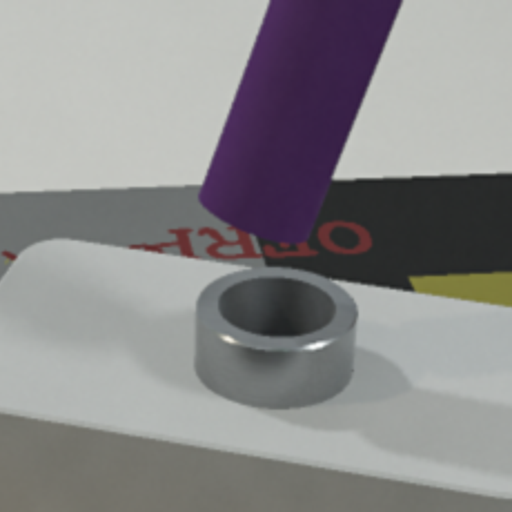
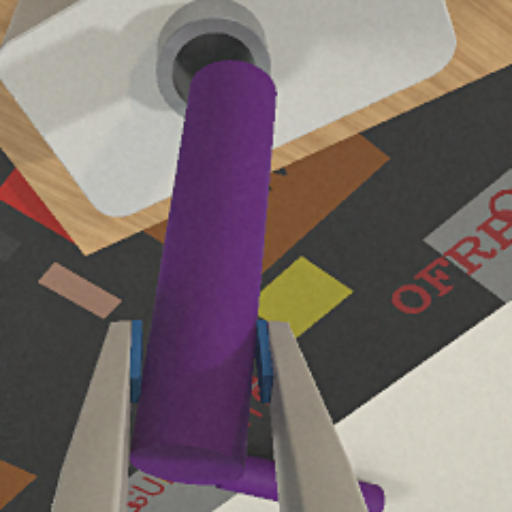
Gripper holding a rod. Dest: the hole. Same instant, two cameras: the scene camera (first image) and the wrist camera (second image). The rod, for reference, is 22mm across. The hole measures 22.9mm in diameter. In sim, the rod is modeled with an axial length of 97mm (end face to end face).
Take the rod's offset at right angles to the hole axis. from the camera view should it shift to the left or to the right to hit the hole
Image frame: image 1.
to the right
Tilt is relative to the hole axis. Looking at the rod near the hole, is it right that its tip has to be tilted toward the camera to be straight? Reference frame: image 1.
No
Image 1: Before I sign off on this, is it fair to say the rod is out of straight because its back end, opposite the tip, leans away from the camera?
Yes
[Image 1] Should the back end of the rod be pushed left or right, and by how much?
Left, 17.6°
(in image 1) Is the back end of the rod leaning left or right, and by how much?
Right, 17.6°
